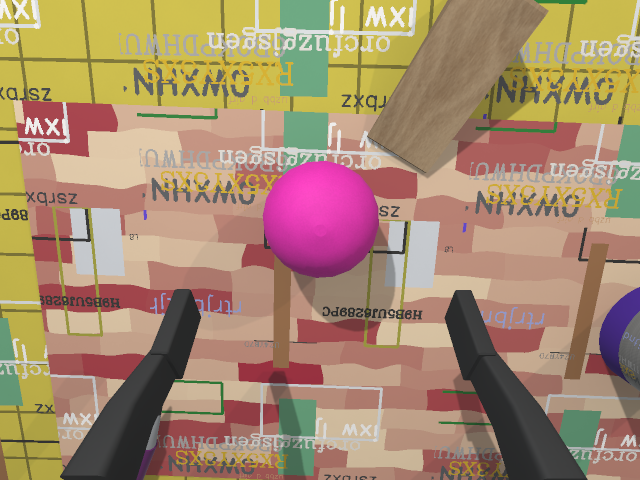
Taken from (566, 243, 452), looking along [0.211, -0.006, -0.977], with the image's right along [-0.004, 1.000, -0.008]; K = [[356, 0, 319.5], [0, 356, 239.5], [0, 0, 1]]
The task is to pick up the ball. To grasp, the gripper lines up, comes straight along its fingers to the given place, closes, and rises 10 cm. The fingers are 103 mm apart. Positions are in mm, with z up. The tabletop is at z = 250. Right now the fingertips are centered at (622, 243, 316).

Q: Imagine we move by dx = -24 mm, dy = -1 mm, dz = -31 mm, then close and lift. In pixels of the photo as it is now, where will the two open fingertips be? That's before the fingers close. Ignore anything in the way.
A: (214, 231) and (429, 232)

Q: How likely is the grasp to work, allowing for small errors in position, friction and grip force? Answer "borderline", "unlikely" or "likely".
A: borderline

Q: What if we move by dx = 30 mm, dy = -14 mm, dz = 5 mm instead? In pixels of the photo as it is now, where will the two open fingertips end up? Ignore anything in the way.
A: (162, 377) and (412, 378)

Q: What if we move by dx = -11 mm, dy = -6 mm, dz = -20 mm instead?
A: (196, 264) and (422, 264)

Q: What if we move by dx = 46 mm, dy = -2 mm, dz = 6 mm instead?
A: (194, 412) and (441, 413)

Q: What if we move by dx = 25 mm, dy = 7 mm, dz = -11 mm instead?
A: (225, 346) and (452, 347)

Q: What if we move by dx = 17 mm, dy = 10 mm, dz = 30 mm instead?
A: (199, 384) and (505, 386)

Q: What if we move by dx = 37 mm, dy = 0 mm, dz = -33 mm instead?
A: (223, 345) and (421, 345)

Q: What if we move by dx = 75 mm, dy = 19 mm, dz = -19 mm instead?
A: (256, 428) and (460, 429)
